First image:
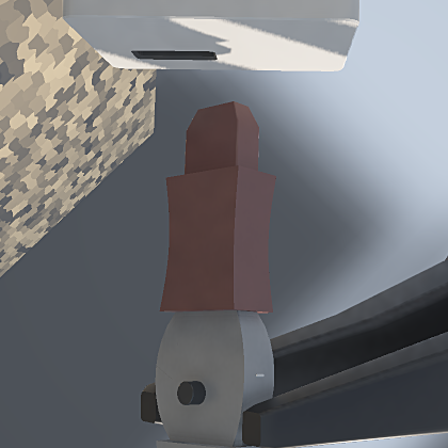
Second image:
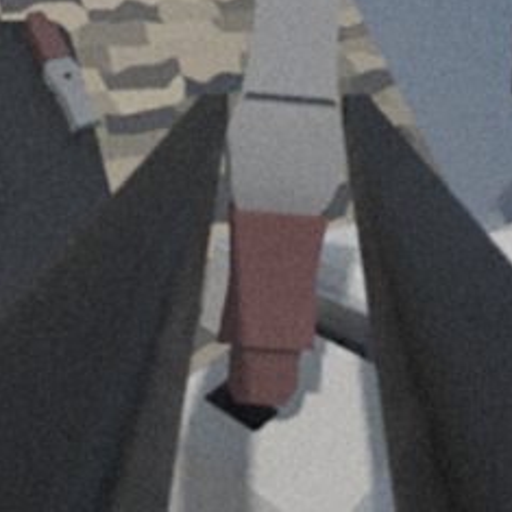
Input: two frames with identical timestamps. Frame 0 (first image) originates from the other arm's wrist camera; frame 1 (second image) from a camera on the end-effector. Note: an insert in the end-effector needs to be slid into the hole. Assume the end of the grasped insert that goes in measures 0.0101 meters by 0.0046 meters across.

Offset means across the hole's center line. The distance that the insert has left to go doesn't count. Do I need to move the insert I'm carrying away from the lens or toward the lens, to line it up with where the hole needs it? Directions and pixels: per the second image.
I need to move it away from the lens.
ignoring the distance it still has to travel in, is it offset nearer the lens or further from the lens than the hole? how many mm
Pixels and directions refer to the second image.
nearer the lens, 6.5 mm
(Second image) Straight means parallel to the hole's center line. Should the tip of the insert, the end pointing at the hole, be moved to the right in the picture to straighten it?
Yes
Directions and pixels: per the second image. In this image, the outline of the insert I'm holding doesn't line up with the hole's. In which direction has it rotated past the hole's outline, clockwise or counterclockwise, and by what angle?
Counterclockwise, 39.1°.
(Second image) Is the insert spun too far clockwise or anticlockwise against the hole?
anticlockwise
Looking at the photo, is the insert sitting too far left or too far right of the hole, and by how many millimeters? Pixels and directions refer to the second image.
Too far right, 2.9 mm
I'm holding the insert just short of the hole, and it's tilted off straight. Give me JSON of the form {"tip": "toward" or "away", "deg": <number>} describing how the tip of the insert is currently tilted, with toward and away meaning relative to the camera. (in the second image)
{"tip": "toward", "deg": 6.7}
